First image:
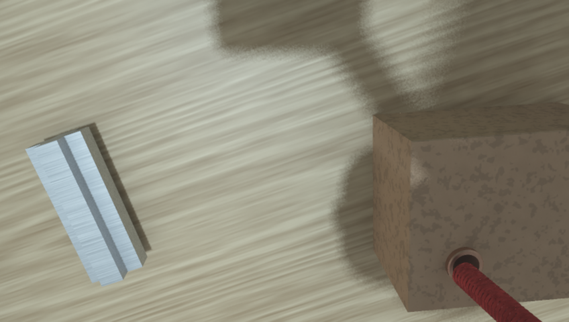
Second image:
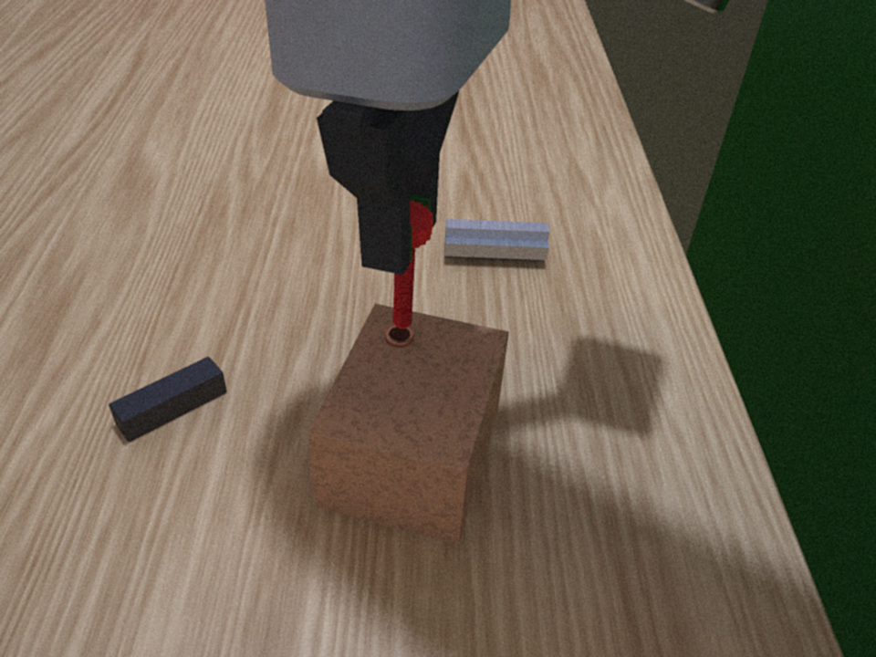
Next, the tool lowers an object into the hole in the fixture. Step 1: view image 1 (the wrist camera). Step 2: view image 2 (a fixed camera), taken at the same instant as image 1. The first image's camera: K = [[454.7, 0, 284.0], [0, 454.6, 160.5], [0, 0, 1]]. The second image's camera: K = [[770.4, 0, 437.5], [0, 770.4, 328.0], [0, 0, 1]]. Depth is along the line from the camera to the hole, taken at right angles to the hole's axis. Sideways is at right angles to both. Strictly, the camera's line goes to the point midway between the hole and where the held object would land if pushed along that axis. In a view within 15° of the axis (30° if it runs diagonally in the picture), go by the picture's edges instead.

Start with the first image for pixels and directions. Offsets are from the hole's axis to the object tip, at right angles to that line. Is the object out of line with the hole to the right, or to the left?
left

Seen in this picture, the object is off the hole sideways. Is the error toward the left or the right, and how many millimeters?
Toward the left, 2 mm

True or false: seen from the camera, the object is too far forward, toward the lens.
True

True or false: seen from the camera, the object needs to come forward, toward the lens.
False

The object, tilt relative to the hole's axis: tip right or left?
left
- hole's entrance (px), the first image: (466, 267)
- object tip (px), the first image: (463, 273)
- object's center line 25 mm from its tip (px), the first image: (513, 317)
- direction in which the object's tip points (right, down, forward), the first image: [-0.15, -0.22, 0.96]
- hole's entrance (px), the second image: (399, 333)
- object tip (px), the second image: (402, 322)
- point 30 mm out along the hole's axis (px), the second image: (400, 276)
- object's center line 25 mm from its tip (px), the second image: (404, 278)
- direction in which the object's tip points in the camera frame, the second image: [-0.06, 0.67, 0.74]
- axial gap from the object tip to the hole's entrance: 4 mm
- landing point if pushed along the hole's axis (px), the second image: (402, 329)
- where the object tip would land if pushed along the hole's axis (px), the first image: (457, 267)

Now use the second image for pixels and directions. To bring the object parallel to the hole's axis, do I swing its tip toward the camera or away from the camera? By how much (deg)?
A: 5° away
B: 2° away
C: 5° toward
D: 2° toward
C

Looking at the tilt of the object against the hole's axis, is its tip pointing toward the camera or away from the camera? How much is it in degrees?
away, 5°

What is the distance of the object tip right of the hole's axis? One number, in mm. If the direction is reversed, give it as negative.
1

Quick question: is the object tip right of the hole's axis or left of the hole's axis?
right
